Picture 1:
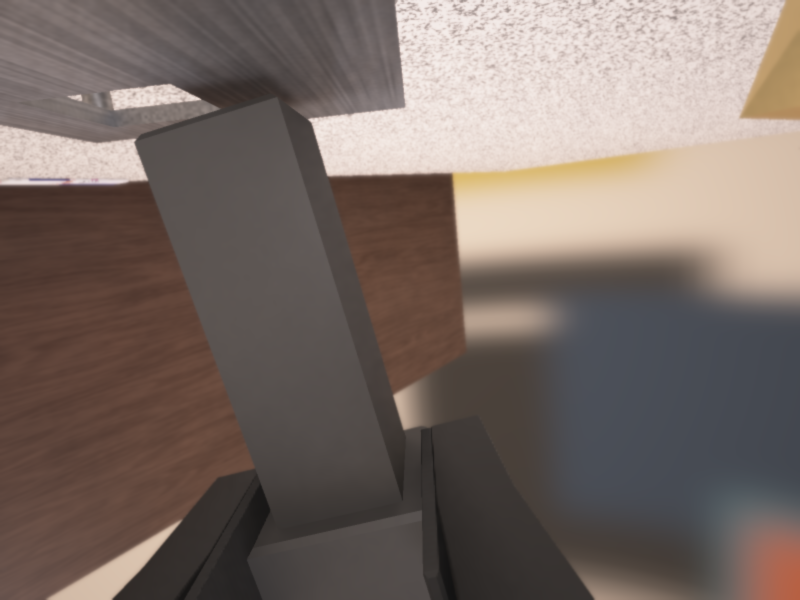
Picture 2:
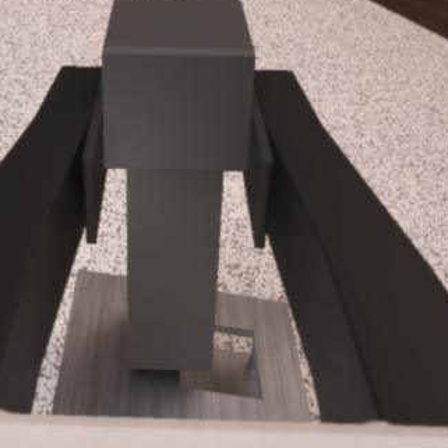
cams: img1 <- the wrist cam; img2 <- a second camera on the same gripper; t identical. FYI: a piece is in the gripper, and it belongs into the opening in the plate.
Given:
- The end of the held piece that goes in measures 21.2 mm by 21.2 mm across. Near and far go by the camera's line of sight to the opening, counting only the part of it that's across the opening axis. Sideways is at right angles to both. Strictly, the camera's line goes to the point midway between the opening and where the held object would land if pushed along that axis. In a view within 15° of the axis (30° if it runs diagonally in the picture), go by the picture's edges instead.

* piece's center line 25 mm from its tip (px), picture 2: (171, 265)
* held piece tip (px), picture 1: (231, 124)
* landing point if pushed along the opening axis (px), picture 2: (167, 348)

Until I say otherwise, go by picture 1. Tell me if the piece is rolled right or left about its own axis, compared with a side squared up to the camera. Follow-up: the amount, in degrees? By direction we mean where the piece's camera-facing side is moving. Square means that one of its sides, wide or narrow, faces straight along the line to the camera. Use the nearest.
18° left
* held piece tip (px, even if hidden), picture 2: (169, 337)
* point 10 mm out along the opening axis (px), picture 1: (150, 174)
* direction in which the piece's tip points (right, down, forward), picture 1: [-0.27, -0.94, -0.19]

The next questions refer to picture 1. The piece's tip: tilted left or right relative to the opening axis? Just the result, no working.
left

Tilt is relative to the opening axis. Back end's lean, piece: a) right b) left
a
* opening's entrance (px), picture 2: (219, 357)

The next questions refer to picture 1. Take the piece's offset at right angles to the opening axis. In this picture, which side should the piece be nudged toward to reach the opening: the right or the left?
It should be nudged toward the left.

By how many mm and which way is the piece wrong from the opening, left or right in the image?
13.2 mm right
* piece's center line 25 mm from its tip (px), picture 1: (281, 275)
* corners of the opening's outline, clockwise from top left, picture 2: (179, 319), (253, 330), (262, 399), (180, 387)
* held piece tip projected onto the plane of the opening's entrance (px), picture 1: (227, 98)
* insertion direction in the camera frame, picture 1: [-0.10, -0.98, -0.20]

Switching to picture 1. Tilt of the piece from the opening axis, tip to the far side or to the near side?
far side
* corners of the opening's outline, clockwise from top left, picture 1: (16, 102), (169, 83), (230, 113), (114, 127)
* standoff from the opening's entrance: 3.9 mm

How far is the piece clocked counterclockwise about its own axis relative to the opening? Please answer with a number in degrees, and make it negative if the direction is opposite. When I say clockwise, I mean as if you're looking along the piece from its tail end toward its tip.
0

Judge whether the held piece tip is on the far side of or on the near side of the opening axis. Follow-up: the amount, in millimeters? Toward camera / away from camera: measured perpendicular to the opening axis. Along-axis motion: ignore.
5.6 mm to the near side
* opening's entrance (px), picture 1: (137, 108)

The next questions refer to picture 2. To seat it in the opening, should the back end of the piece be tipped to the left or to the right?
right
